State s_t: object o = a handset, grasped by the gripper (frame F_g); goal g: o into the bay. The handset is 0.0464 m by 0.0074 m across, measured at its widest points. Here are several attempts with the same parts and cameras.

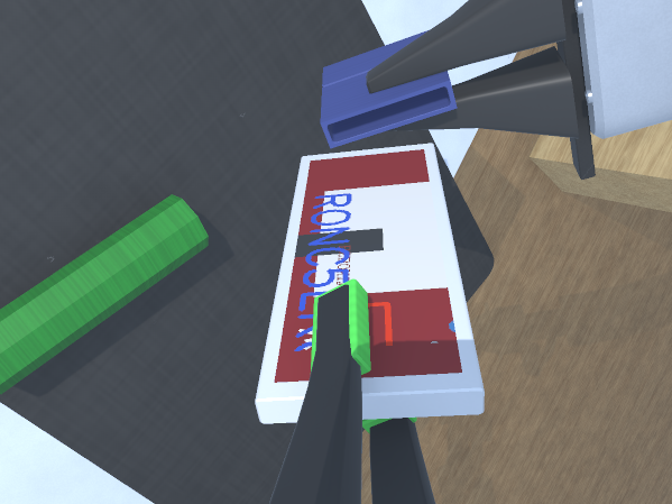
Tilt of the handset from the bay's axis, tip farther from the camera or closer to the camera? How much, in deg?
6° farther
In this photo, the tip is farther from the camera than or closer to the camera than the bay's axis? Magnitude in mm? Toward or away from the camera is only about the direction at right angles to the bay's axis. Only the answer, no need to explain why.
1 mm farther
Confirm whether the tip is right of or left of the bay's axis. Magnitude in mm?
9 mm left
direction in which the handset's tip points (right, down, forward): [0.08, -0.58, 0.81]

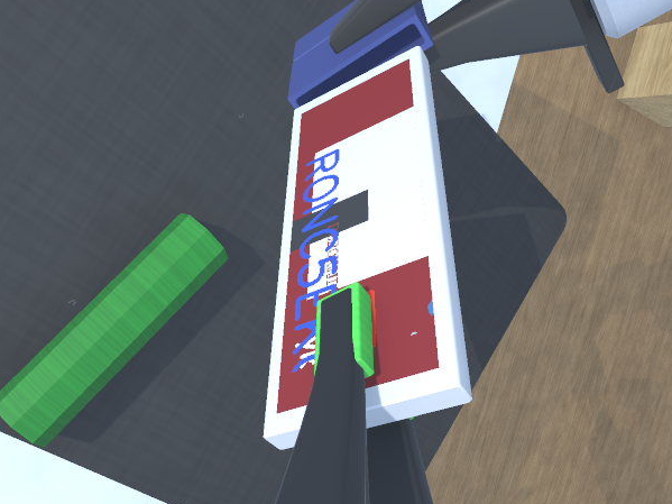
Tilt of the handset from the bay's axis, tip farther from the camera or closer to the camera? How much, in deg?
9° closer
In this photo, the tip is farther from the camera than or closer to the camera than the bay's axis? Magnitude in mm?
0 mm
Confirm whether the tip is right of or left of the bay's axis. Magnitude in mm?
0 mm
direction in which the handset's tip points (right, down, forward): [0.05, -0.77, 0.64]

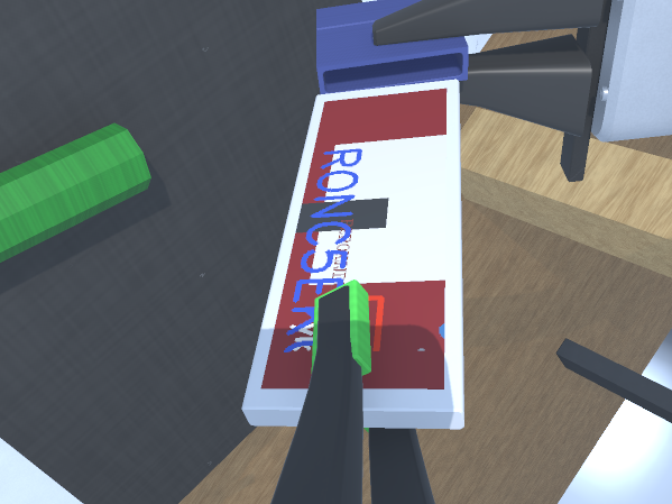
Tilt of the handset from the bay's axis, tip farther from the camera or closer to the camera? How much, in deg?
4° closer
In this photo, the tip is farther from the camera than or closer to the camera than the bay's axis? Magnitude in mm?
1 mm farther
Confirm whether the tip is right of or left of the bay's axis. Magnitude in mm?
3 mm left
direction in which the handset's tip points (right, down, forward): [0.15, -0.74, 0.65]

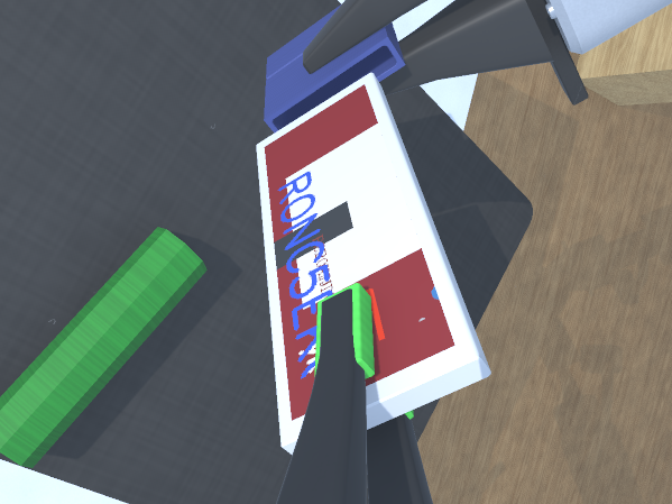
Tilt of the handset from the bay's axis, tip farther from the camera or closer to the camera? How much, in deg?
2° closer
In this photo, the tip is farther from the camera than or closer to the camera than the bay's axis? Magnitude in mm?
3 mm farther
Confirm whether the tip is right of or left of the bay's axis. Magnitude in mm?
6 mm left
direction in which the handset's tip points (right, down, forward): [-0.09, -0.69, 0.72]

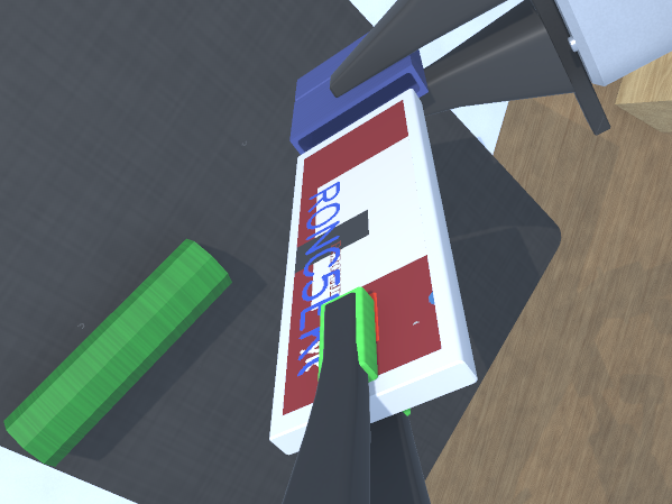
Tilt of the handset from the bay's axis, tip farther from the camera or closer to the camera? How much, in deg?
0°
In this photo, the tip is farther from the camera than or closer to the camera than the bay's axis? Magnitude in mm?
0 mm
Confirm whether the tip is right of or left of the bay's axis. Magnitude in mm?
0 mm
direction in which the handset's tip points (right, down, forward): [0.04, -0.66, 0.75]

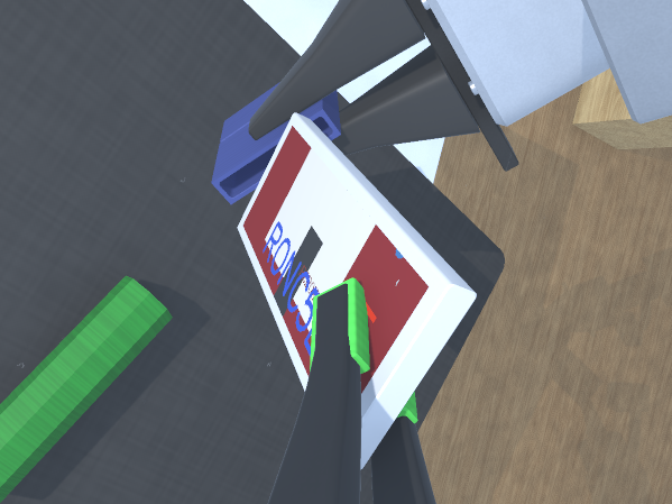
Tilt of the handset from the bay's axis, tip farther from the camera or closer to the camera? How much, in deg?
10° farther
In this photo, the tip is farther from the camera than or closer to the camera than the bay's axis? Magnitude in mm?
0 mm
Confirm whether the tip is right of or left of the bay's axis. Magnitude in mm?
0 mm
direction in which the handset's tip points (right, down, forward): [-0.25, -0.49, 0.83]

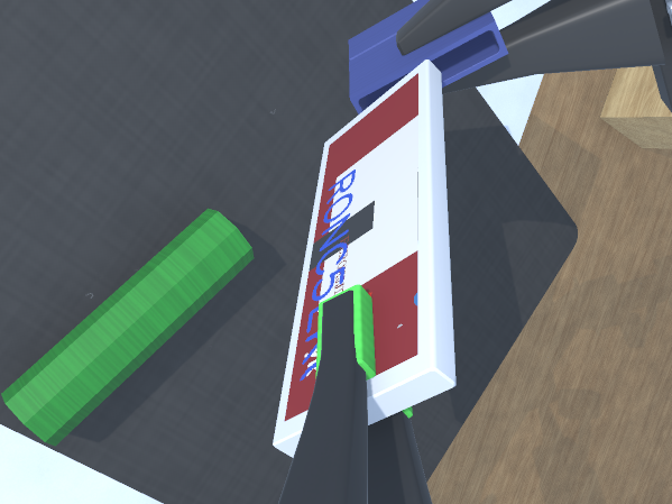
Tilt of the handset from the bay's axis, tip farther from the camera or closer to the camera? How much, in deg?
4° closer
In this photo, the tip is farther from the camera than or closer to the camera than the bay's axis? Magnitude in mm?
7 mm farther
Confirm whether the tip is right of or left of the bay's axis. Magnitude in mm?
17 mm left
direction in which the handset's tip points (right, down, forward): [0.12, -0.72, 0.69]

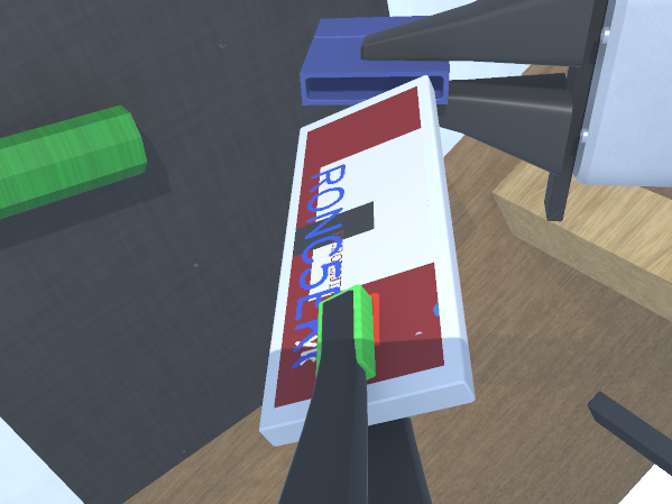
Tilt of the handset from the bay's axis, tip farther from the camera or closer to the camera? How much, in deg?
3° closer
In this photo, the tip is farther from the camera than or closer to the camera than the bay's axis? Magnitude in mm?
3 mm farther
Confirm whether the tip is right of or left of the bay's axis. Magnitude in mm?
1 mm left
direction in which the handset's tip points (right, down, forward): [0.07, -0.71, 0.70]
